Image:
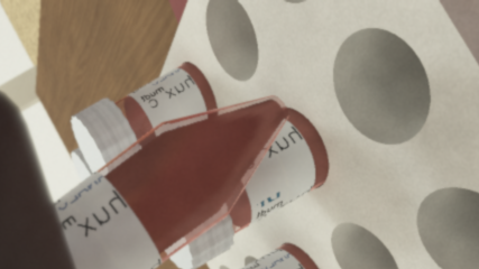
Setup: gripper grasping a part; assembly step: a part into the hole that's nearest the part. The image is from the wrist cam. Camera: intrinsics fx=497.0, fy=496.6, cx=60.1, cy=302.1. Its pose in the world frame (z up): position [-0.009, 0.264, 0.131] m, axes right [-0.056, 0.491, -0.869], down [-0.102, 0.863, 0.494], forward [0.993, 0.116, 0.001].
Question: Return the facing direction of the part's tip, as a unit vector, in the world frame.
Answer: [-0.07, -0.12, -0.99]
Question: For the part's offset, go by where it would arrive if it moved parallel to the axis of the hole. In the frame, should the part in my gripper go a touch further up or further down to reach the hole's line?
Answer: down
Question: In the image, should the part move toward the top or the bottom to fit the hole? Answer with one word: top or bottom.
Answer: bottom
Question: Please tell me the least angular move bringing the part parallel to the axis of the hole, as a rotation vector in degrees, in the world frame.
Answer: [7, -4, 0]
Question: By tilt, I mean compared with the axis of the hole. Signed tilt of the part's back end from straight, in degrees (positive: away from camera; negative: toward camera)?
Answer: +4.2°
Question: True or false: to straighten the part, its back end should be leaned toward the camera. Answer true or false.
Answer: true
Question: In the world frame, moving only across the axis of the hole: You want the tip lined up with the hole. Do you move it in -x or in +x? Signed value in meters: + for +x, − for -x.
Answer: -0.0019
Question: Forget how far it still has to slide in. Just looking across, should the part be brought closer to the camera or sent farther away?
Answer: closer
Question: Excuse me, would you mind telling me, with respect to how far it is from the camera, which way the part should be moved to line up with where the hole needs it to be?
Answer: Nearer the camera
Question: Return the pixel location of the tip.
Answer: (278,107)
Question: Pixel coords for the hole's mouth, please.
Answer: (377,89)
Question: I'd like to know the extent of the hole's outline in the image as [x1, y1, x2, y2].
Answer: [333, 27, 430, 144]
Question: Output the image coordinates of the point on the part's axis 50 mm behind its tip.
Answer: (108,232)
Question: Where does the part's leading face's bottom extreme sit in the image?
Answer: (286,119)
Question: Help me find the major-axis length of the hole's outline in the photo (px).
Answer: 121 px
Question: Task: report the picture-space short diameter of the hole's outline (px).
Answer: 92 px
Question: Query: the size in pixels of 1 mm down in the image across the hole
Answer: 4.2
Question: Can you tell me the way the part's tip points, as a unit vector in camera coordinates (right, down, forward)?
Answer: [0.81, -0.59, -0.08]
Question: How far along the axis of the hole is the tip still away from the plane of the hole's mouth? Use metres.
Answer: 0.0218 m
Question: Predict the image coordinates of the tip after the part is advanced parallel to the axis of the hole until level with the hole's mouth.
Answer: (358,62)
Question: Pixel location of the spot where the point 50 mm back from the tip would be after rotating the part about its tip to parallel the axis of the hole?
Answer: (96,211)
